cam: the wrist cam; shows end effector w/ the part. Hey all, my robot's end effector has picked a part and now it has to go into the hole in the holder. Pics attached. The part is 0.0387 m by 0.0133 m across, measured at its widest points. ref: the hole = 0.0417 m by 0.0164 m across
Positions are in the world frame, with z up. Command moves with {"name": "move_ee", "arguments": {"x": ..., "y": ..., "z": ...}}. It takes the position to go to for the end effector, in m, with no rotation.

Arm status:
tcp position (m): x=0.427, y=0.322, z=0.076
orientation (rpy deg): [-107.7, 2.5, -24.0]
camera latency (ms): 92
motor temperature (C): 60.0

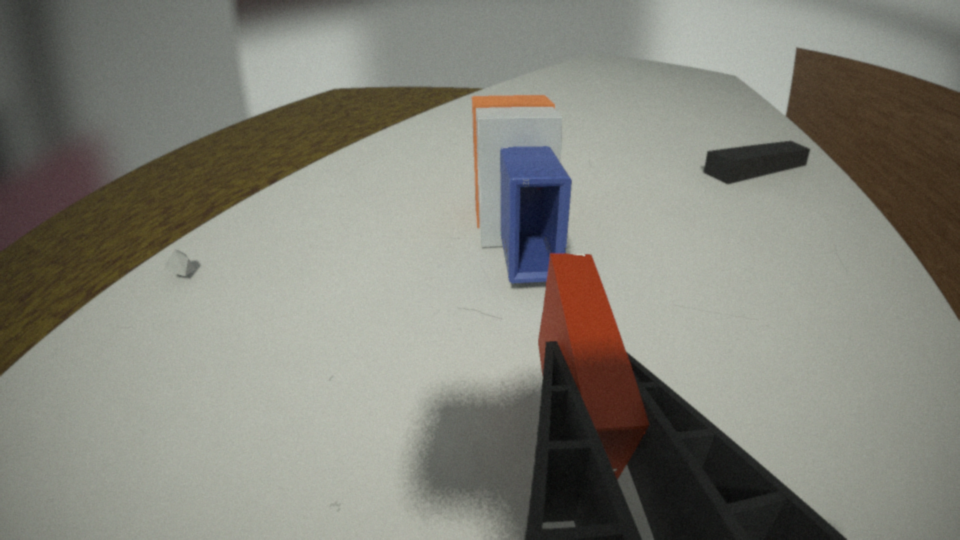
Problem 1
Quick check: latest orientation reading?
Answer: [-107.7, 2.5, -24.0]
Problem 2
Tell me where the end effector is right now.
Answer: x=0.427, y=0.322, z=0.076
